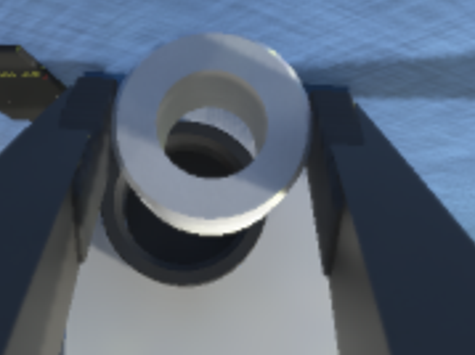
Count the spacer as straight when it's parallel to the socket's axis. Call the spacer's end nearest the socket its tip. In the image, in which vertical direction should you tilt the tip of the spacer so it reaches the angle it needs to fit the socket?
Down

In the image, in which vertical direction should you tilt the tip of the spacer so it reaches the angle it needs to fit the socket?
Down

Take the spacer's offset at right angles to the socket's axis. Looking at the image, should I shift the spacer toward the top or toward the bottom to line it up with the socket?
Shift it toward the bottom of the image.

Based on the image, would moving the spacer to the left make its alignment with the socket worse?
No
